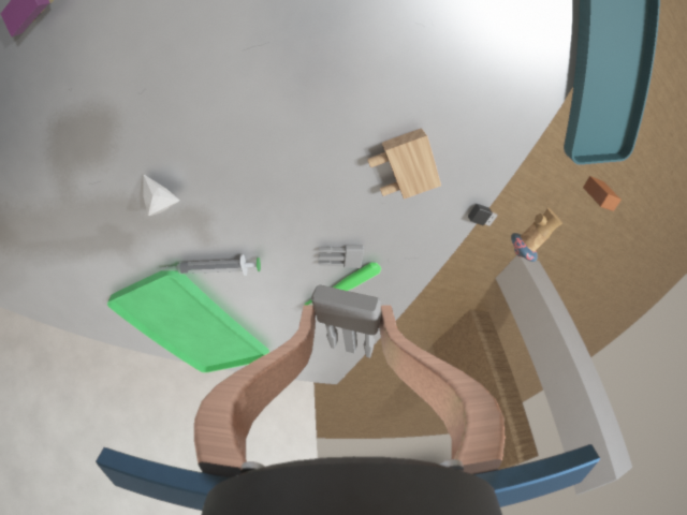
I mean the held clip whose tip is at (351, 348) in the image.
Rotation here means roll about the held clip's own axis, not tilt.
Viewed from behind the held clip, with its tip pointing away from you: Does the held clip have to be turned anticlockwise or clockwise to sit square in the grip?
anticlockwise
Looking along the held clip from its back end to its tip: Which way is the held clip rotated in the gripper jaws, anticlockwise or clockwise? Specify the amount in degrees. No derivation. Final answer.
clockwise, 18 degrees
